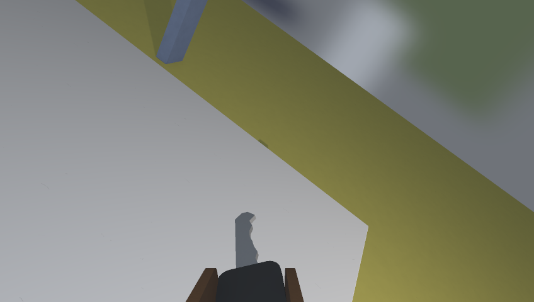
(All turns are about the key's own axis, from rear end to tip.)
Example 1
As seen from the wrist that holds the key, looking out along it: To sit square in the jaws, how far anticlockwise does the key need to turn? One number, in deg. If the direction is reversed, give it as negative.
-11.7
